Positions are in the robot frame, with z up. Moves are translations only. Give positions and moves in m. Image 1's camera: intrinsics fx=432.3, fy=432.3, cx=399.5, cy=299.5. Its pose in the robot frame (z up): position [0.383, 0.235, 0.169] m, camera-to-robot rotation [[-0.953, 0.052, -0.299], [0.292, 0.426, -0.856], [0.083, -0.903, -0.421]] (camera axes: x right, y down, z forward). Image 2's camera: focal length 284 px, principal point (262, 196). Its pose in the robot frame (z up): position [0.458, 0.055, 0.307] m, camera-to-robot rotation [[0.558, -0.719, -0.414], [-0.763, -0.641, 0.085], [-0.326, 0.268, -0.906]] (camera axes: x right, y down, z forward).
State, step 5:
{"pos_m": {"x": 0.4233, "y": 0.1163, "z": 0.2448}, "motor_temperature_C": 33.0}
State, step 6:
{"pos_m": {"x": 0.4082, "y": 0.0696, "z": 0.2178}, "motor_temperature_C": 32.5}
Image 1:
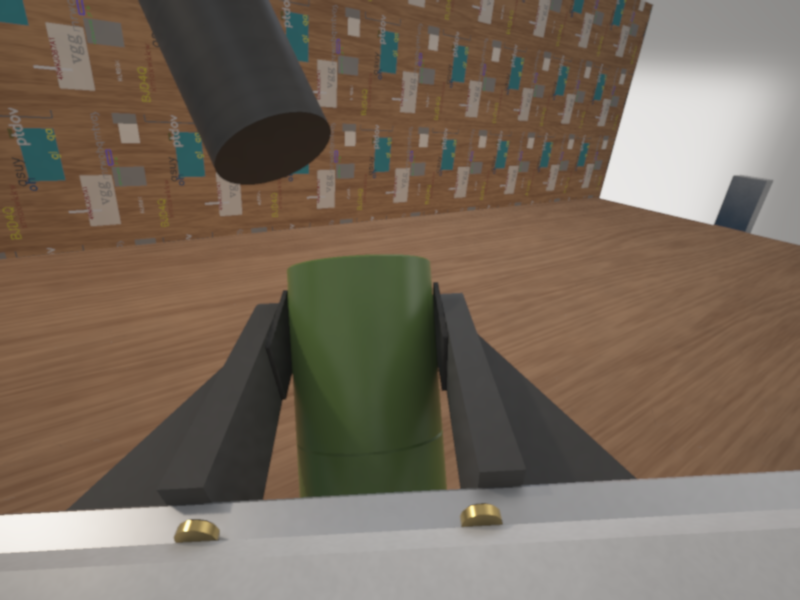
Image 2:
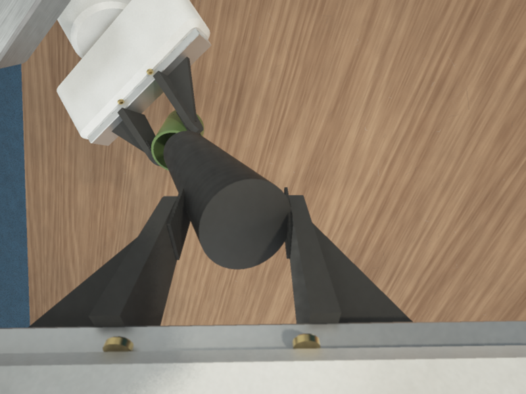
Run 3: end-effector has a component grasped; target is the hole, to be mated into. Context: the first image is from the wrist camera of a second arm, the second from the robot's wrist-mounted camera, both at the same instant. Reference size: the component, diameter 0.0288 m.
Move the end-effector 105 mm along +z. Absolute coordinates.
{"x": 0.4082, "y": 0.0696, "z": 0.3228}
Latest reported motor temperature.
32.5 C
